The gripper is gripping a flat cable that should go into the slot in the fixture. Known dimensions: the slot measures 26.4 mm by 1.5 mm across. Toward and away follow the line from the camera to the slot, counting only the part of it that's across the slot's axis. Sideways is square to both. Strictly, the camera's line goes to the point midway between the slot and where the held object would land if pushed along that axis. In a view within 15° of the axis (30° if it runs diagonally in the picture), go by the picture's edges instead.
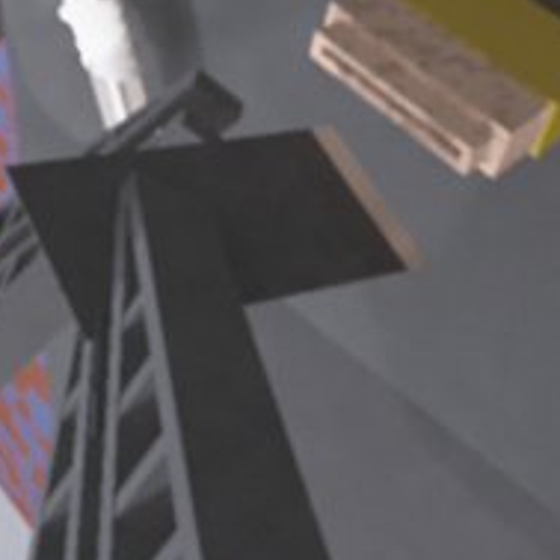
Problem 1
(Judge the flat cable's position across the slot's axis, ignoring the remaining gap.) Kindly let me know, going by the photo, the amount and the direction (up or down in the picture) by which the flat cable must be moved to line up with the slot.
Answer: Up, 10 mm
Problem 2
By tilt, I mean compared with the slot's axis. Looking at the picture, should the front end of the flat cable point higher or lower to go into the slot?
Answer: higher
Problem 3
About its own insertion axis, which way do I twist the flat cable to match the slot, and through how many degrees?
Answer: Counterclockwise, through 7 degrees.
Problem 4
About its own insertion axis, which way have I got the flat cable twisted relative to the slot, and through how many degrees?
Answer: Clockwise, through 7 degrees.
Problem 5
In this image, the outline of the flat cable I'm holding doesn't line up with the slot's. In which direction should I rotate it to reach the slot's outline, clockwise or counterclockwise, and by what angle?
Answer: Counterclockwise, 7°.
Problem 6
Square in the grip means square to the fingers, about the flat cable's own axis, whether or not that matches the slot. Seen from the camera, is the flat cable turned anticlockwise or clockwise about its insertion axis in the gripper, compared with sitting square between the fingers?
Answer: Clockwise
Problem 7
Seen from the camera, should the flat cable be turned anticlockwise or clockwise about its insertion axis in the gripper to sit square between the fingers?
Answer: Anticlockwise
